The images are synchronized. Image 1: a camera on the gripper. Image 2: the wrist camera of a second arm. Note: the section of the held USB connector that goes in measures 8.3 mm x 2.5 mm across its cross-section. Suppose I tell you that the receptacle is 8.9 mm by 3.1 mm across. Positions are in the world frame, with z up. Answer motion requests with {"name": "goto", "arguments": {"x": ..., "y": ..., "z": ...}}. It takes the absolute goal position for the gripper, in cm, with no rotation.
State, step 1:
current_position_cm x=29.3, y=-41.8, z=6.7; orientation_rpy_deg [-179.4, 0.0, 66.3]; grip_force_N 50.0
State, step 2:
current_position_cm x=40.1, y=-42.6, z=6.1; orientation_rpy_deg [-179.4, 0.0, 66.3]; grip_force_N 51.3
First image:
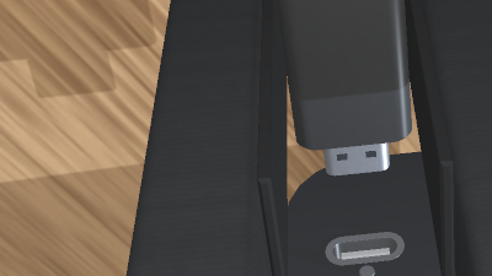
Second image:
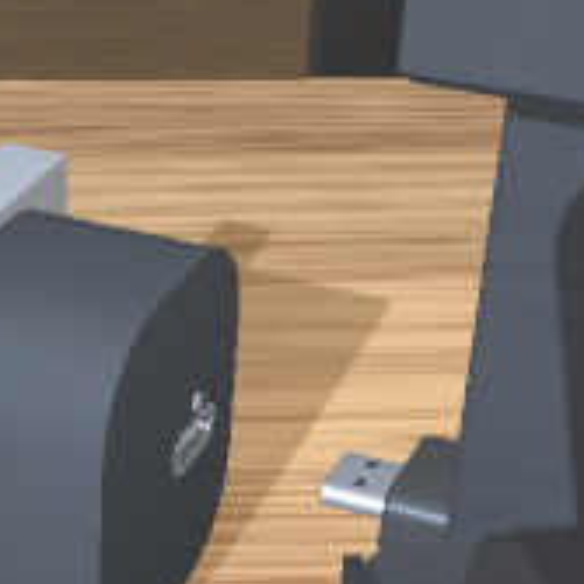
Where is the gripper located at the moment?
x=40.1, y=-42.6, z=6.1
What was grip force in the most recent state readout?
51.3 N
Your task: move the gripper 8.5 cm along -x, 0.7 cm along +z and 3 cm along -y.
{"name": "goto", "arguments": {"x": 31.6, "y": -45.6, "z": 6.8}}
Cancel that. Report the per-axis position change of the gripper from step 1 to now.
x=10.8, y=-0.8, z=-0.6
